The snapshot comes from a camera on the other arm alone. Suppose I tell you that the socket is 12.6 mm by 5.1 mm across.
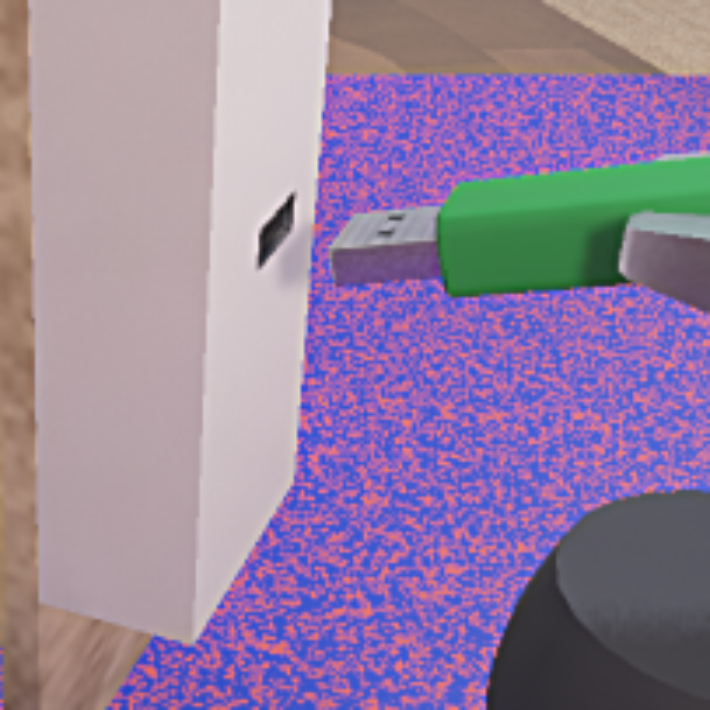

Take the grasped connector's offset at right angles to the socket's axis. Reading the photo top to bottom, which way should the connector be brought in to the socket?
Toward the top
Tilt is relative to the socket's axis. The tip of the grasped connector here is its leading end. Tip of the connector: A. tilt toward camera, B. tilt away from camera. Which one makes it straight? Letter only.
A
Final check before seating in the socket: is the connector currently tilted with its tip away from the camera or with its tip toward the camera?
It is tilted with its tip 4° away from the camera.
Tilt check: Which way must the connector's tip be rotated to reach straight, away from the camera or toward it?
The tip must be rotated 4° toward the camera.
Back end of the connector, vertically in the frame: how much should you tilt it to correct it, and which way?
15°, down
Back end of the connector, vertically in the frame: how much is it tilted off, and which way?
15°, up
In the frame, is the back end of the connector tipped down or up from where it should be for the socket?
up
